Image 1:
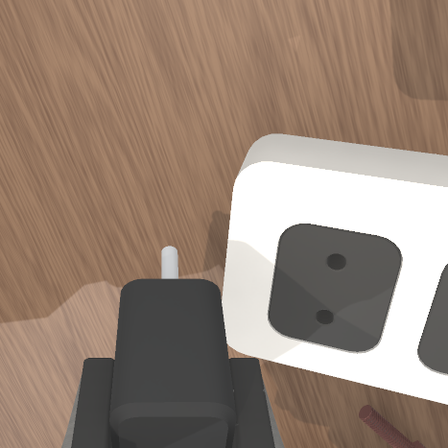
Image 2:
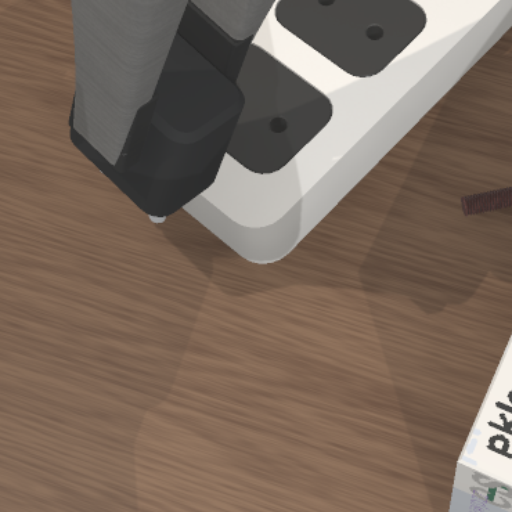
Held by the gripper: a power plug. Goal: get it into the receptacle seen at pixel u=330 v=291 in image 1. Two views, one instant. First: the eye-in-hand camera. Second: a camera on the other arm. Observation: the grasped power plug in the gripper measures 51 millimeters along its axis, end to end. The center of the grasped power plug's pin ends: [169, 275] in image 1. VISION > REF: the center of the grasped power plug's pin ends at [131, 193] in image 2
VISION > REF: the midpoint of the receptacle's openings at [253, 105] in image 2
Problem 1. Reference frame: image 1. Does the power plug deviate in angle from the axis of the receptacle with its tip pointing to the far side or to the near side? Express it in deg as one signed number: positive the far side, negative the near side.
-8
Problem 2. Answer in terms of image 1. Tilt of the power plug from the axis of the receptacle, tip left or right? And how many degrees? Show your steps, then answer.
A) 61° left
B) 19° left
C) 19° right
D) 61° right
Tip at [169, 275]
30 mm back along its center line: [170, 368]
If it were straight, that would be at [131, 348]
The difference has a component of 41.3 px right
At about 4.26 px/mm, that's 41.3 / 4.26 = 9.7 mm
Its rear end leans asin(9.7 / 30) = 19° that way, so its tip points left
=> B
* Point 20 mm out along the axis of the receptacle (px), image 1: [329, 339]
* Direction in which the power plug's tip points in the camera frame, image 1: [-0.01, -0.57, 0.82]
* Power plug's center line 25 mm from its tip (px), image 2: [148, 137]
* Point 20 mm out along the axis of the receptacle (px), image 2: [246, 66]
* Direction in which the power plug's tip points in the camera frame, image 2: [-0.31, 0.57, 0.76]
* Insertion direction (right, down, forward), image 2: [0.02, 0.50, 0.87]
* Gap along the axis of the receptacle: 9.7 mm
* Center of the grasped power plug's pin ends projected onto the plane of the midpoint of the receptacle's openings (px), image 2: [138, 209]
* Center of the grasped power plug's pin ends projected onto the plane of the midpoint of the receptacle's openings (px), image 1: [178, 257]
